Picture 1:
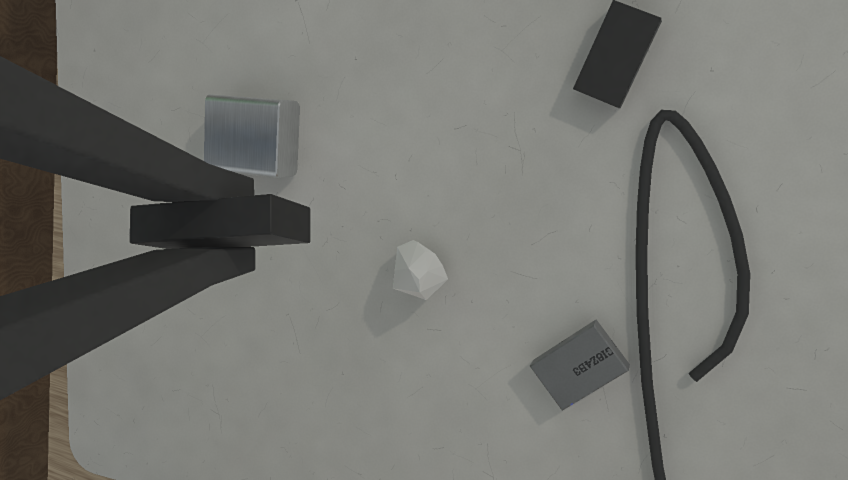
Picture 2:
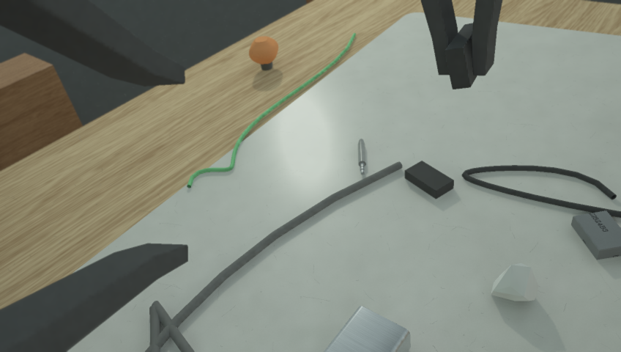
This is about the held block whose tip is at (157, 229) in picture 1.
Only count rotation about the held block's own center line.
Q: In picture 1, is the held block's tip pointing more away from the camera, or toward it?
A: away
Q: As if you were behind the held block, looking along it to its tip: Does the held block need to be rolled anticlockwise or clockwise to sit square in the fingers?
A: anticlockwise
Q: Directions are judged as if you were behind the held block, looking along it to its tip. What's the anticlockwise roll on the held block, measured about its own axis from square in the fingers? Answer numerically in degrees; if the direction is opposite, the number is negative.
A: -8
